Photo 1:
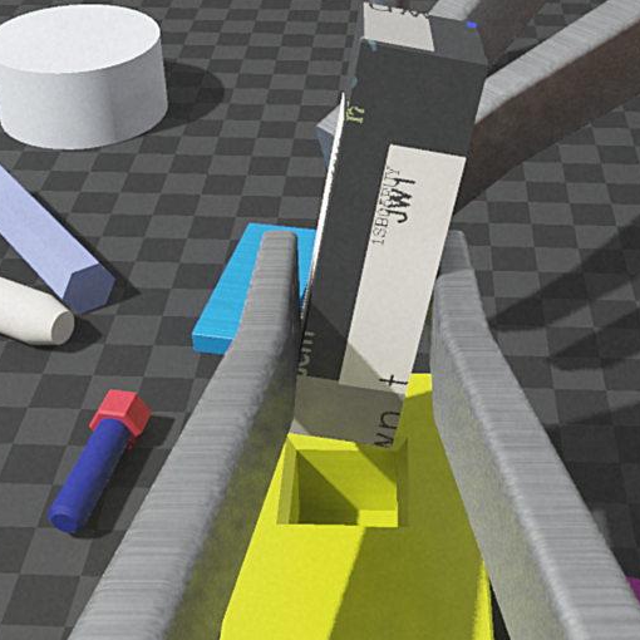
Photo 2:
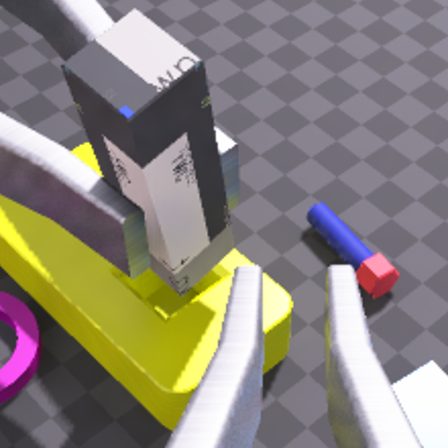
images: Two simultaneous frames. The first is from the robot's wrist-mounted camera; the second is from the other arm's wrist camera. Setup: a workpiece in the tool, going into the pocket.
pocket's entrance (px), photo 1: [344, 478]
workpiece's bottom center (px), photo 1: [339, 410]
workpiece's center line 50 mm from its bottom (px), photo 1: [393, 163]
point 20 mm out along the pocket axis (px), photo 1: [343, 397]
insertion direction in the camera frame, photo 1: [0.00, 0.80, 0.60]
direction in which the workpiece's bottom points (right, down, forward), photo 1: [-0.19, 0.84, 0.51]
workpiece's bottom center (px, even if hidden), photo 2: [183, 250]
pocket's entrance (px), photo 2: [170, 272]
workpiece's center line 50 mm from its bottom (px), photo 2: [151, 133]
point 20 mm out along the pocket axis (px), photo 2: [165, 222]
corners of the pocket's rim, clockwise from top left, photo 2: [118, 270], [174, 233], [222, 273], [166, 314]
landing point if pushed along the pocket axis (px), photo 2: [185, 281]
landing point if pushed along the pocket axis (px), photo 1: [340, 459]
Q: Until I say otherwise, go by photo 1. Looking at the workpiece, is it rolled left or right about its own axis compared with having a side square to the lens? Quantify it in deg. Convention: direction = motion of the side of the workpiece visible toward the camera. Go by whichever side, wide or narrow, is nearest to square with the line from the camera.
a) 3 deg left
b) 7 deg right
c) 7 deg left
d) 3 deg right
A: b
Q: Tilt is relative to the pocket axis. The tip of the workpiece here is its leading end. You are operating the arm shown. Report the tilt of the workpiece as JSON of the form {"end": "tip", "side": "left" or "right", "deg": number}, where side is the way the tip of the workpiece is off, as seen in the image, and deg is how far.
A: {"end": "tip", "side": "left", "deg": 11}
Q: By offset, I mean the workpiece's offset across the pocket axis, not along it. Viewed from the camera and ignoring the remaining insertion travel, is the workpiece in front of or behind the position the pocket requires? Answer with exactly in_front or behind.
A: behind
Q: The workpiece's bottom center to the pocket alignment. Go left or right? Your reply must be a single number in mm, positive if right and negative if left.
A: 0.8
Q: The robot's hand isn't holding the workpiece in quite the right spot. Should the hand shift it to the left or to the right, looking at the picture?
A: It should shift it to the right.
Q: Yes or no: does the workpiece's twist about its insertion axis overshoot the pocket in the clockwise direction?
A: No
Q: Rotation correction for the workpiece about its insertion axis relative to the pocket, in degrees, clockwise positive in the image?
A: +2
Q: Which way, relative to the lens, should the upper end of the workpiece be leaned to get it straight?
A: Toward the lens
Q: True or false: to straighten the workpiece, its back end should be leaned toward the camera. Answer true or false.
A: true
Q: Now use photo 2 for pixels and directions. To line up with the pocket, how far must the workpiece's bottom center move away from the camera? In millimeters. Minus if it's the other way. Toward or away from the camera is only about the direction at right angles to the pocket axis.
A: 3.4
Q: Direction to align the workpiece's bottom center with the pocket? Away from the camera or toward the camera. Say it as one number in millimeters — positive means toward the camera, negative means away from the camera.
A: -3.4
